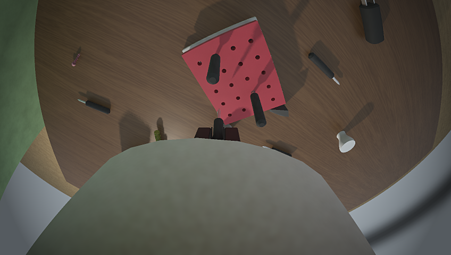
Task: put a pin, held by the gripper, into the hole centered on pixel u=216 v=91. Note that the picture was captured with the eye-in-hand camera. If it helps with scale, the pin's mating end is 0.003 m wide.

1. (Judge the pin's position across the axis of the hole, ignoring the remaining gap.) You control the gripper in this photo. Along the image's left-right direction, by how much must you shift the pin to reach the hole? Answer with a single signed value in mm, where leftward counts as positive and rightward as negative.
+4 mm
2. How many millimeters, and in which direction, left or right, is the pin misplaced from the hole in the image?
4 mm, right
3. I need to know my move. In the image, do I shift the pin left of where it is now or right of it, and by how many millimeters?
Left of it, 4 mm
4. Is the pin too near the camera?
No
